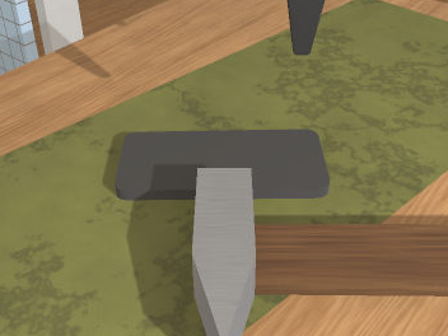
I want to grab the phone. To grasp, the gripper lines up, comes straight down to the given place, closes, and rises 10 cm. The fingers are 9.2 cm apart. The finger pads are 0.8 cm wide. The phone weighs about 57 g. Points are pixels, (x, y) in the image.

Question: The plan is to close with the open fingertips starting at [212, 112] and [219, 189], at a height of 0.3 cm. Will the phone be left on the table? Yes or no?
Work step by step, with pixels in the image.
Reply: Way in: a finger hits the phone at [215, 184].
Answer: Yes
